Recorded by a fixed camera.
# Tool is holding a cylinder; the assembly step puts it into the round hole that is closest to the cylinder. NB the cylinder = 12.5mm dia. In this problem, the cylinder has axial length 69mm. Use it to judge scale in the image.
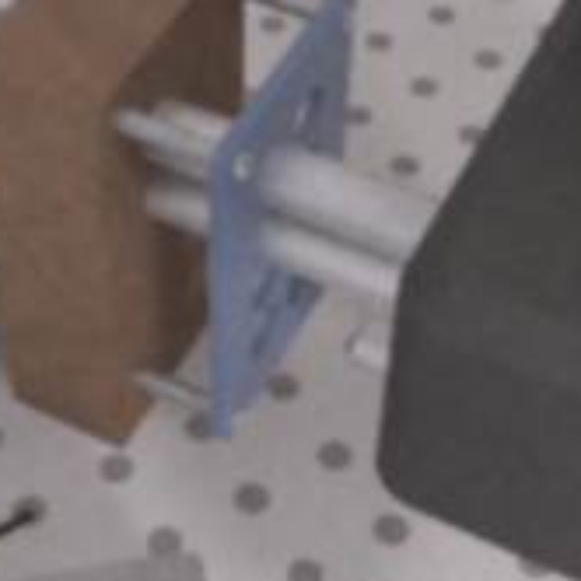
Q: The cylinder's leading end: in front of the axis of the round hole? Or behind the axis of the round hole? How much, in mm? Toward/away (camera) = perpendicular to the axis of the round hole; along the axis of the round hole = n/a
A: Unclear from this view: somewhere between 2.0 mm in front and 10.0 mm behind. I'd look again from closer, or from another side.
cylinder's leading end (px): (359, 340)
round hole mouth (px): (265, 329)
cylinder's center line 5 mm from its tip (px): (381, 349)
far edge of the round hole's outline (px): (273, 332)
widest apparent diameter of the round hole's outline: 62 px
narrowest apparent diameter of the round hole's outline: 16 px
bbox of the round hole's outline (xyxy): [251, 301, 279, 358]
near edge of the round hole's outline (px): (258, 326)
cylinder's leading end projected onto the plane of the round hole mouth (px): (277, 307)
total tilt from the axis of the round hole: 0°
